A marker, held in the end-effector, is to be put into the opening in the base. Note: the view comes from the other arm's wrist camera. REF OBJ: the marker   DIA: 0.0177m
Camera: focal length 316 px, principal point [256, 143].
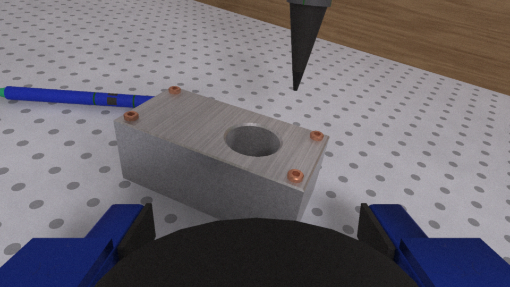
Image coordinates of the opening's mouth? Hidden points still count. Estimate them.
[253, 138]
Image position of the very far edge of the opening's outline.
[256, 124]
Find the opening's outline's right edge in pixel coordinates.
[280, 142]
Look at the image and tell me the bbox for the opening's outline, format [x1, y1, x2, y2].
[226, 123, 280, 155]
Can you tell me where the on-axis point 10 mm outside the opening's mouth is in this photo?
[255, 119]
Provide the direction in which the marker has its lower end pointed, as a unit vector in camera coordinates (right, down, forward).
[-0.09, 0.89, 0.45]
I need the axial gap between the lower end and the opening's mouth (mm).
20 mm
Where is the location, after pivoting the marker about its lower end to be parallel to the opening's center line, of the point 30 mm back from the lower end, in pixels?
[309, 21]
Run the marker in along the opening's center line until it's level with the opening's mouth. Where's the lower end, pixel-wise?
[287, 128]
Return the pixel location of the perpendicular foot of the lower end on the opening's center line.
[258, 98]
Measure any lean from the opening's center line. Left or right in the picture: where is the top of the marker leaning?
Left
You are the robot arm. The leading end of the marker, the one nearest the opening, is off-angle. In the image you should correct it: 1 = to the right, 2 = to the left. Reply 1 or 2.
2
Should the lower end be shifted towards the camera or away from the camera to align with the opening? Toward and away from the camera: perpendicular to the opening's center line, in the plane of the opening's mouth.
Towards
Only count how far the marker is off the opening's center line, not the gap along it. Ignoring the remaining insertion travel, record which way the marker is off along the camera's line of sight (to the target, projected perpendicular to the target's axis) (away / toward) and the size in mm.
Away, 13 mm
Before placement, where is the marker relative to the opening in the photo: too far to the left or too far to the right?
It's too far to the right.
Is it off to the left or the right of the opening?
right
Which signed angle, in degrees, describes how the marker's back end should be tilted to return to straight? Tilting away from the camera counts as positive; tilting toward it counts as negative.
-7.9°
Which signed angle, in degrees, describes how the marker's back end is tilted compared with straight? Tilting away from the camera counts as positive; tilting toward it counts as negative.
+7.9°
